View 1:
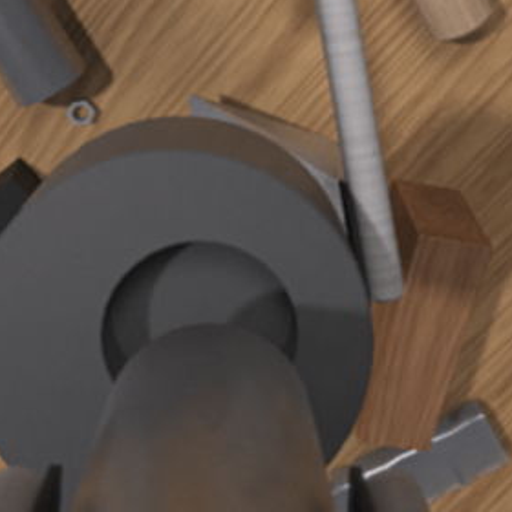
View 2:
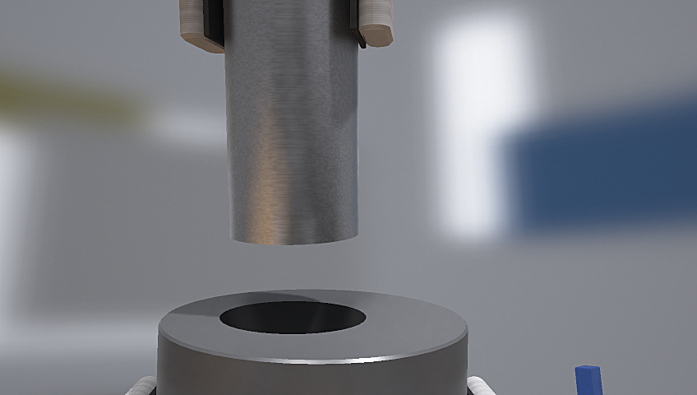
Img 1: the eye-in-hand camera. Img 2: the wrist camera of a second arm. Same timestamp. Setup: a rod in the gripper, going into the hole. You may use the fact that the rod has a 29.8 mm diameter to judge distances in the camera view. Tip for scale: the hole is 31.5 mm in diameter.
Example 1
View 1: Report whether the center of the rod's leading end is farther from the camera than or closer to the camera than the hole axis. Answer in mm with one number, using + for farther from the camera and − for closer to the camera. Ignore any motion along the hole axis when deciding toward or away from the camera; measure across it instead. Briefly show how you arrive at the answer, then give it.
View 1: tip at (208, 425), hole at (199, 336)
View 2: tip at (295, 233), hole at (294, 315)
Let g be the gap along the axis, d the offset away from view 1's camera, and s the offset to the right in view 1
s ≈ 2.2 mm
In view 1 it looks 12.4 mm out along the axis: 0.36 g + 0.93 d - 0.02 s = 12.4
In view 2 it looks 18.6 mm out along the axis: 0.98 g + 0.21 d + 0.06 s = 18.6
Solving: g = 17.4 mm, d = 6.6 mm
Final answer: 6.6

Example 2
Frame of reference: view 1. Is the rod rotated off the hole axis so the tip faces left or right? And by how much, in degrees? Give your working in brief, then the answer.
Tip at (208, 425)
20 mm back along its center line: (206, 480)
If it were straight, that would be at (204, 498)
The difference has a component of 1.0 px right
At about 7.98 px/mm, that's 1.0 / 7.98 = 0.1 mm
Its rear end leans asin(0.1 / 20) = 0° that way
Final answer: 0°

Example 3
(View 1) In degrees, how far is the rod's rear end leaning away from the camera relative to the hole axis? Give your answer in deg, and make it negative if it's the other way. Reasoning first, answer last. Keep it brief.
If it were straight, the rod would be seen about 26° from end-on
It's seen about 19° from end-on
Its rear end leans 26 - 19 = 7° closer to the camera, so its tip points farther from the camera
Final answer: -7
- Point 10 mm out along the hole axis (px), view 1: (197, 361)
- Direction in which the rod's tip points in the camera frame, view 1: [-0.07, -0.01, 1.00]
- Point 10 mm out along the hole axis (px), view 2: (295, 269)
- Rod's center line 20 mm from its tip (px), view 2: (293, 147)
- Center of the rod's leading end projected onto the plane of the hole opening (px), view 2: (293, 308)
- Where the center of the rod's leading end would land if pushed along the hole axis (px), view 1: (211, 376)

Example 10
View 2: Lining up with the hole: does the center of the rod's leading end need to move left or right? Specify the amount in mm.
0.2 mm right

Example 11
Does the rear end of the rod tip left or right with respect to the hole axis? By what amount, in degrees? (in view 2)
2° left

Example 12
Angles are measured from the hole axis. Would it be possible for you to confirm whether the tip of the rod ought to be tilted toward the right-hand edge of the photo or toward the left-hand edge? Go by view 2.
It ought to be tilted toward the left-hand edge.
